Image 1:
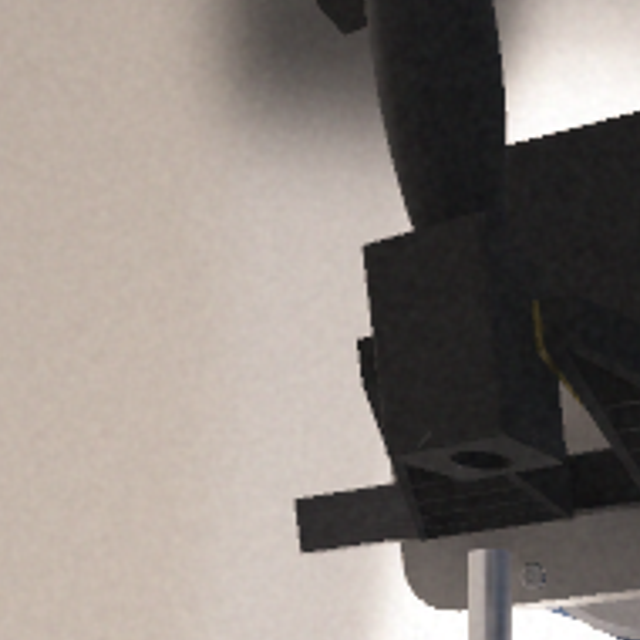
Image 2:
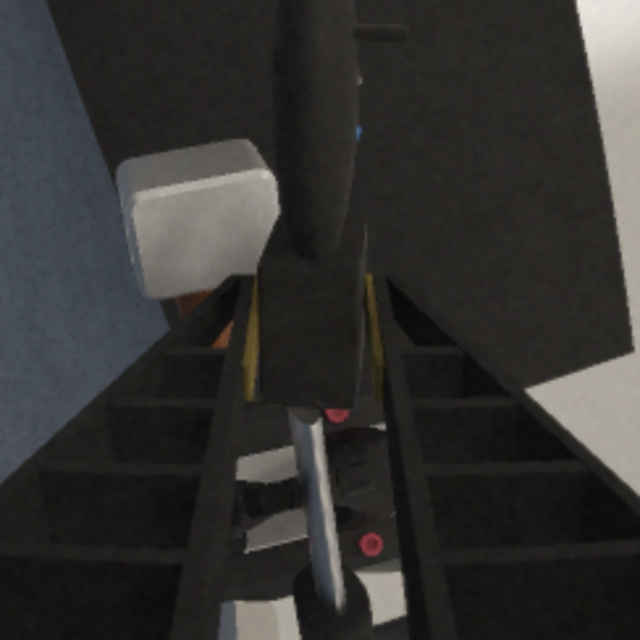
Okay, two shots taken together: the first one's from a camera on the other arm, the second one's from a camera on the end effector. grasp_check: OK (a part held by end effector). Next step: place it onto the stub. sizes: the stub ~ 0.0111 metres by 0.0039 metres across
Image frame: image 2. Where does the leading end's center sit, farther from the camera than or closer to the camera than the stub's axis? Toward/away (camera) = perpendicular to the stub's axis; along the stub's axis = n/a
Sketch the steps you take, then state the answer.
Image 2: leading end at (315, 372), stub at (302, 405)
Image 1: leading end at (482, 460), stub at (490, 553)
Let g be the gap along the axis, d the offset away from image 2's camera, and s the offset to the right in image 2
s ≈ 2.2 mm
In image 2 it looks 3.8 mm out along the axis: 0.87 g + 0.5 d = 3.8
In image 1 it looks 8.4 mm out along the axis: 1.0 g + 0.06 d - 0.01 s = 8.4
Solving: g = 8.9 mm, d = -7.9 mm
Answer: closer

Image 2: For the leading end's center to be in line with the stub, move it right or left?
left

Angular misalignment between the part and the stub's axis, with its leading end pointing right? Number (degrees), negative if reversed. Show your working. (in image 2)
Leading end at (315, 372)
30 mm back along its center line: (315, 137)
If it were straight, that would be at (284, 139)
The difference has a component of 31.2 px right
At about 8.8 px/mm, that's 31.2 / 8.8 = 3.5 mm
Its rear end leans asin(3.5 / 30) = 7° that way, so its leading end points left
Answer: -7

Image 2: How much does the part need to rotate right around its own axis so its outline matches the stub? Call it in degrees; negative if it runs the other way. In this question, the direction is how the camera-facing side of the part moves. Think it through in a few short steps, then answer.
Across its leading end, its midline runs from (270, 370) to (360, 374)
Matched to the stub, that would run from (271, 377) to (358, 366)
So it's rolled about 21° left
Answer: 21

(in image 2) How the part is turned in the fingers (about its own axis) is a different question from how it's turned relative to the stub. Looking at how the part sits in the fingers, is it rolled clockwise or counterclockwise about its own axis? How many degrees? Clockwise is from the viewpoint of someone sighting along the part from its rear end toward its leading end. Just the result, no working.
6° clockwise

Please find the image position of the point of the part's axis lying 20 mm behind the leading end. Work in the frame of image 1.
(458, 236)

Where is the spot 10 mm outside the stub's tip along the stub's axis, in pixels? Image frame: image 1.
(491, 432)

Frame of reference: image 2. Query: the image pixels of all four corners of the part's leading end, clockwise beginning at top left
(280, 337), (364, 341), (356, 411), (259, 406)

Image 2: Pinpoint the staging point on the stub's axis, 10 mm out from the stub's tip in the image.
(293, 339)

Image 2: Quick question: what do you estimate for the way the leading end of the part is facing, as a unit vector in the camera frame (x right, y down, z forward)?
[0.00, 0.94, 0.33]

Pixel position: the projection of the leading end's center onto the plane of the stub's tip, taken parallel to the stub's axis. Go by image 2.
(323, 432)

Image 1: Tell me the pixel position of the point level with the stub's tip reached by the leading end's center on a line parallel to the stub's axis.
(482, 558)

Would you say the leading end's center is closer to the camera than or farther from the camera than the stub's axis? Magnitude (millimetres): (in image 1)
8.0 mm farther
